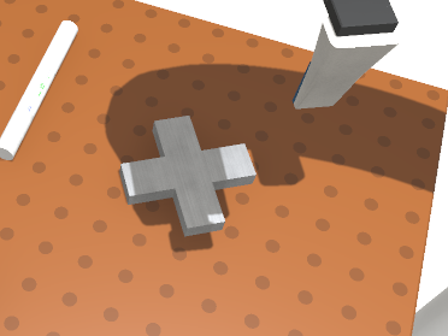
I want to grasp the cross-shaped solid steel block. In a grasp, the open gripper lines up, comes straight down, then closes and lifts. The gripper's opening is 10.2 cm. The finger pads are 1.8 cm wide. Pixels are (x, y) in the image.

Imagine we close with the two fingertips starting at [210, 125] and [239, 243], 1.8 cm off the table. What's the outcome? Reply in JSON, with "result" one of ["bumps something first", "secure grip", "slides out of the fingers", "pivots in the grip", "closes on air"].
{"result": "closes on air"}
